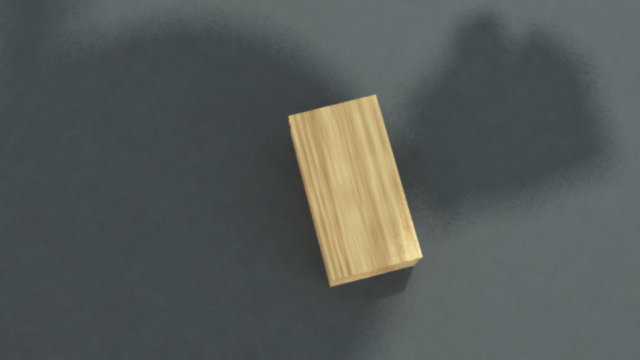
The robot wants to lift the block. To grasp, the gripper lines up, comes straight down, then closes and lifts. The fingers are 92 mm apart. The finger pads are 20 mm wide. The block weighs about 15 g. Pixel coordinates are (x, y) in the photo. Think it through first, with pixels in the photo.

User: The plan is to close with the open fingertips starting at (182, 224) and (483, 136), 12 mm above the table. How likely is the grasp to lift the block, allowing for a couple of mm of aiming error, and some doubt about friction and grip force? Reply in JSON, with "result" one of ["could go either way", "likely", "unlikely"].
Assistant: Way in: clear.
The fingers overlap it by 7 mm from their tips.
Width at the pads: 26 mm
Once gripped, the pads press on it head-on.
Weight: about 15 g
Center of mass: (352, 192), 4 mm horizontally from the middle of where it's gripped
The pads can hold that.
Answer: {"result": "likely"}
